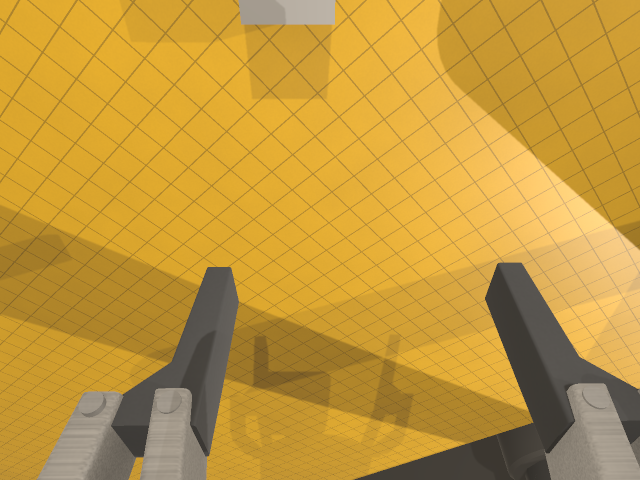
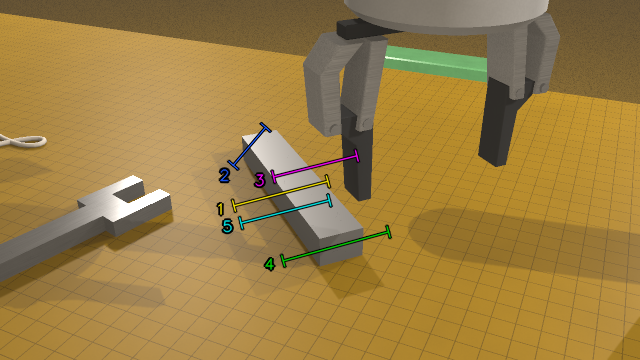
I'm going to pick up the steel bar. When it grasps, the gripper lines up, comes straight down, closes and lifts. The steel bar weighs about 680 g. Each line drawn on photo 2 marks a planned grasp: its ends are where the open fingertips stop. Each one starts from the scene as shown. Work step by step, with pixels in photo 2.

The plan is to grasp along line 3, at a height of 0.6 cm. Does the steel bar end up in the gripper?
Open fingertips: [273, 176] and [356, 155]
Way in: a finger hits the steel bar at [276, 164].
Answer: No.

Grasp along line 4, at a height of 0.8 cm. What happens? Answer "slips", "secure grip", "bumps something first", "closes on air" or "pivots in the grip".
Open fingertips: [283, 260] and [388, 231]
Way in: clear.
The fingers overlap it by 1.2 cm from their tips.
Width at the pads: 2.8 cm
Once gripped, the pads press on it head-on.
Weight: about 680 g
Center of mass: [294, 188], 7.2 cm horizontally from the middle of where it's gripped
That's more twist than the pads can resist.
Answer: pivots in the grip
